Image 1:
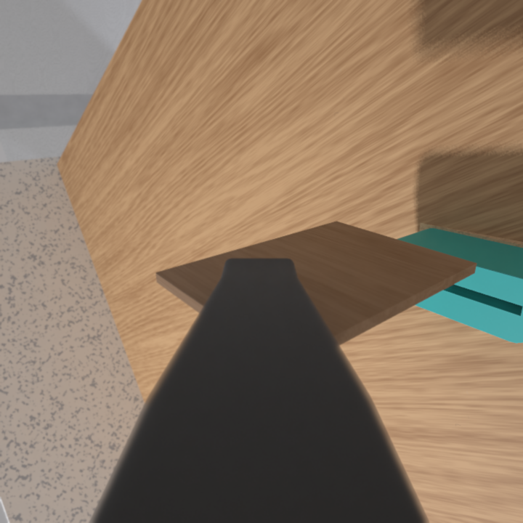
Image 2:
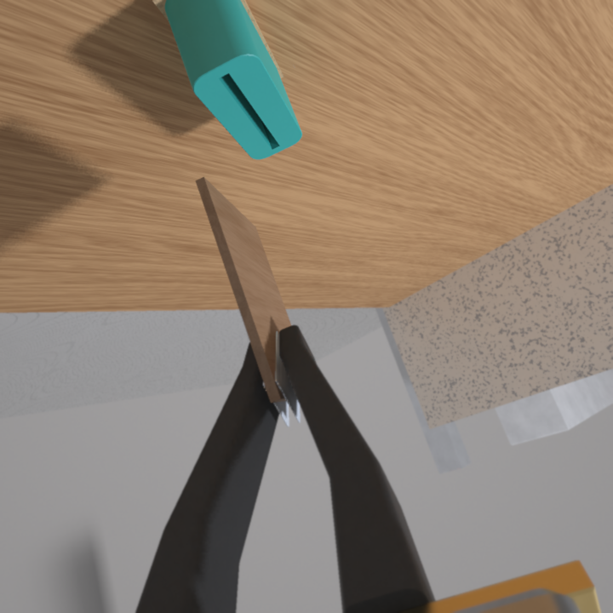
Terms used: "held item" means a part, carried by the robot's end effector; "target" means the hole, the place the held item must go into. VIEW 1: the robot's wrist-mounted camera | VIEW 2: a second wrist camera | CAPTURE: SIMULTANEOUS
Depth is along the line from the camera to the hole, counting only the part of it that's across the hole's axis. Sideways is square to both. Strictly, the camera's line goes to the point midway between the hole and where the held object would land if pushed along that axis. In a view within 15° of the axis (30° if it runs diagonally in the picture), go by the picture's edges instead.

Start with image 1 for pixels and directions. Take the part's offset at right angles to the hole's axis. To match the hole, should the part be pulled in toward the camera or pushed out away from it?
Pushed out
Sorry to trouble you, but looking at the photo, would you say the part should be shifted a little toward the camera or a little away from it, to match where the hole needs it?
away
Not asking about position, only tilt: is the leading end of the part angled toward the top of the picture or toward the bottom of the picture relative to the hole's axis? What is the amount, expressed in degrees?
Up, 1°
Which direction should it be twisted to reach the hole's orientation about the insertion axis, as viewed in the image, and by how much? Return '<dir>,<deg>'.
counterclockwise,2
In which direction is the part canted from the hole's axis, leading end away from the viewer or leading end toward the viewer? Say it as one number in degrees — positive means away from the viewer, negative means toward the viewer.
1
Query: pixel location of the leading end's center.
(397, 243)
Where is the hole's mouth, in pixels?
(445, 286)
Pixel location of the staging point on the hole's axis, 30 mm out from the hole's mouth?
(405, 305)
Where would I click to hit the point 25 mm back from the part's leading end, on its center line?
(357, 258)
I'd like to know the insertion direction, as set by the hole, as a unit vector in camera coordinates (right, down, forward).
[0.79, -0.23, 0.57]
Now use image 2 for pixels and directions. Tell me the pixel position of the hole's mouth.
(253, 116)
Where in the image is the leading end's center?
(229, 206)
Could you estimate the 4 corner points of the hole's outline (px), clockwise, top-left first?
(218, 78), (228, 73), (279, 145), (272, 149)
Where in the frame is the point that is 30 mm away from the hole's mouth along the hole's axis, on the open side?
(275, 176)
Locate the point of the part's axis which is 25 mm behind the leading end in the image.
(247, 256)
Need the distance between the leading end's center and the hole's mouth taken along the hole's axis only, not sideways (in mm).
30.7 mm
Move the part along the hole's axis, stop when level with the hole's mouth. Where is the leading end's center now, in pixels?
(209, 148)
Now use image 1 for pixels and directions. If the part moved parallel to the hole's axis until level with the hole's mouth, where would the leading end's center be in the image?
(438, 229)
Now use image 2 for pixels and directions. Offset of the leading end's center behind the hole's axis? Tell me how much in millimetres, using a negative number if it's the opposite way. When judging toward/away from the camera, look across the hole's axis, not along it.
11.8
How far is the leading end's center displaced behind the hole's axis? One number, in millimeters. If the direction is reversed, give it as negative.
11.8
